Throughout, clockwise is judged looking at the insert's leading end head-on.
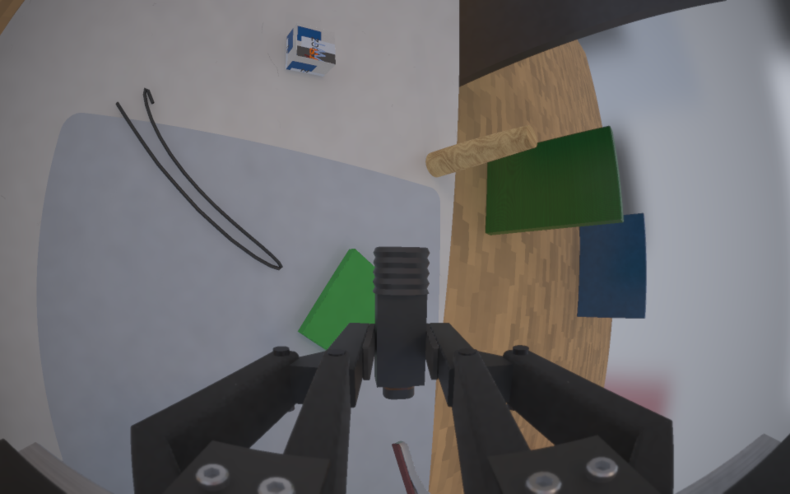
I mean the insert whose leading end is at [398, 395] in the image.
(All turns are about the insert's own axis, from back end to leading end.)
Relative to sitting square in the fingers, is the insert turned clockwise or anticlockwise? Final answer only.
Clockwise
